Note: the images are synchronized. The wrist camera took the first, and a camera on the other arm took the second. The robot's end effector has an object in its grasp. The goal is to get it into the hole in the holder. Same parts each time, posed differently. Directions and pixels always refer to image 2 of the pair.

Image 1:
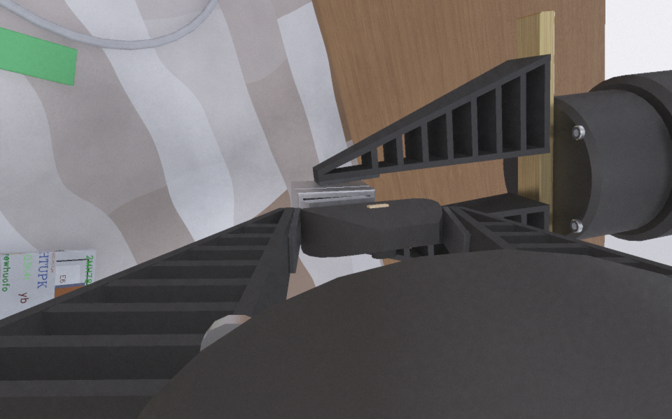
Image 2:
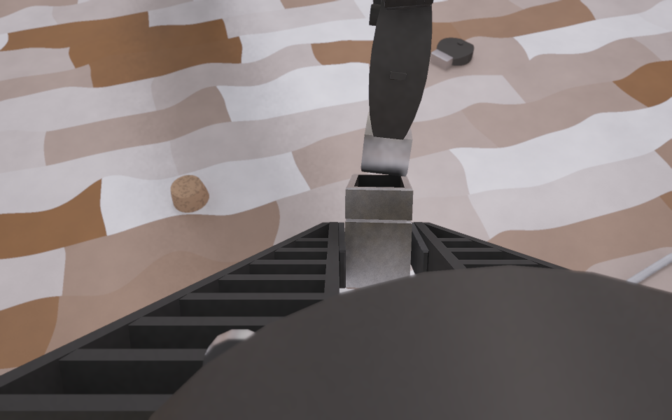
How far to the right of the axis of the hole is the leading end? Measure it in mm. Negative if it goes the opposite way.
1.0

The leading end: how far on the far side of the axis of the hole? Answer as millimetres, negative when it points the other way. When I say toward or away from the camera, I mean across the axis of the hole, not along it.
2.7

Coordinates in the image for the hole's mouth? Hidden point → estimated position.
(379, 180)

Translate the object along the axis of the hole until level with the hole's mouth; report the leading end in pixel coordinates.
(383, 179)

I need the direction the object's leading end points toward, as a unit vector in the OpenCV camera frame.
[-0.08, 0.90, 0.43]

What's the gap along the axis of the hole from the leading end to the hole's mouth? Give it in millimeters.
4.8 mm

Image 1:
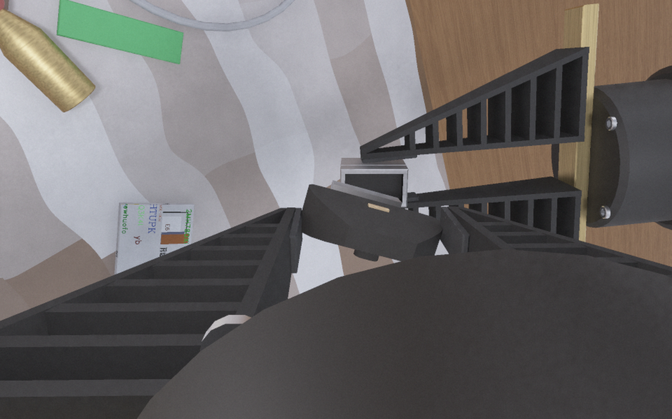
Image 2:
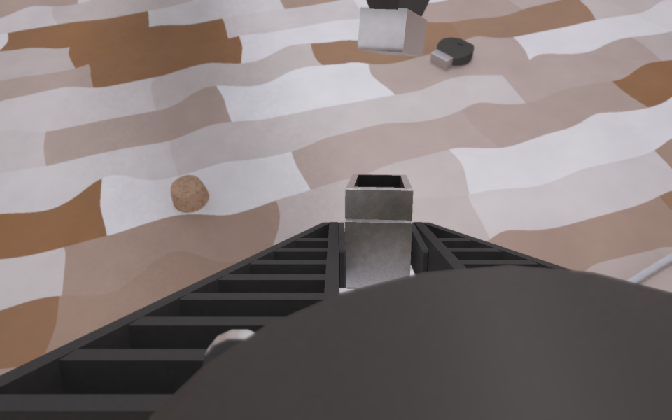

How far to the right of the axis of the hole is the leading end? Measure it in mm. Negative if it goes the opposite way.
2.4

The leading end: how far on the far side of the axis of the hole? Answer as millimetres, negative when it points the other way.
5.8

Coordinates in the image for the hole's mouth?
(379, 180)

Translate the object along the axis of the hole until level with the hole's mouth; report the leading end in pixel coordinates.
(388, 177)

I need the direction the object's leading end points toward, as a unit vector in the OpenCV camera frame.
[-0.07, 0.96, 0.28]

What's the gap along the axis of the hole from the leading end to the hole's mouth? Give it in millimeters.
30.7 mm
